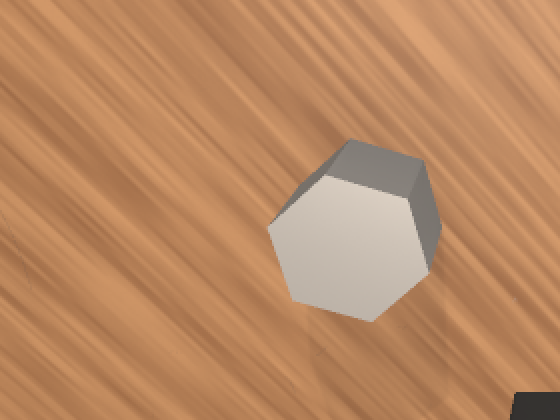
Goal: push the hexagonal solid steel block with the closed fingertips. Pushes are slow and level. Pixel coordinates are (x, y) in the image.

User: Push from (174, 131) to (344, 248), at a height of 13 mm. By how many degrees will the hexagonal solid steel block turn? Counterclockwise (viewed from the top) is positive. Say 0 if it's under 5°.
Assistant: 38
